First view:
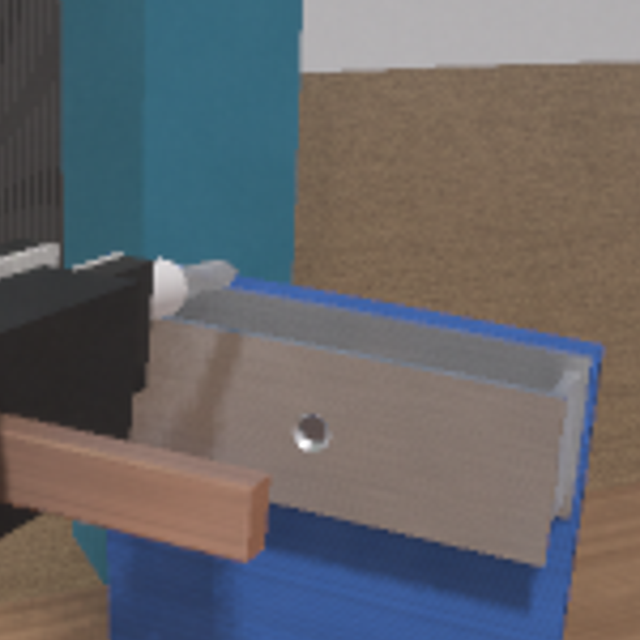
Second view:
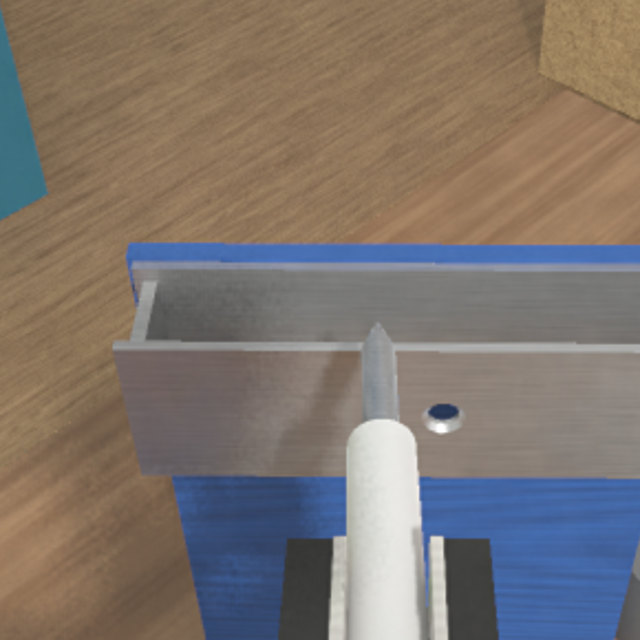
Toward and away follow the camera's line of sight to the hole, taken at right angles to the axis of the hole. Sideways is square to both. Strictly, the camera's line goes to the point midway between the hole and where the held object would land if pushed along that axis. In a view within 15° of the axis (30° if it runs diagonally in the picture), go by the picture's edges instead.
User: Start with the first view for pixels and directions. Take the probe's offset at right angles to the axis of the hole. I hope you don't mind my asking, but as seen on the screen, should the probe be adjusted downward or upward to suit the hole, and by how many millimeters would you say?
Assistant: Downward, 36.1 mm
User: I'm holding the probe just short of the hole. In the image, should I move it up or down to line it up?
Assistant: down
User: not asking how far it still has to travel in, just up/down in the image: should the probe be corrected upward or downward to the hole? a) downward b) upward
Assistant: a
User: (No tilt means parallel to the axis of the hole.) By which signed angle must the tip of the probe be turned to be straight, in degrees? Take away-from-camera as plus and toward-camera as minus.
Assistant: -11°
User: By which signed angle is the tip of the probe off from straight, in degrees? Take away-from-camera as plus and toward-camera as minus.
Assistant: +11°
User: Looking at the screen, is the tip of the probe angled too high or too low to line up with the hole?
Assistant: Too low
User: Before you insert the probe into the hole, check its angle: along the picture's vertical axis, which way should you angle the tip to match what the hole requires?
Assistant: Up
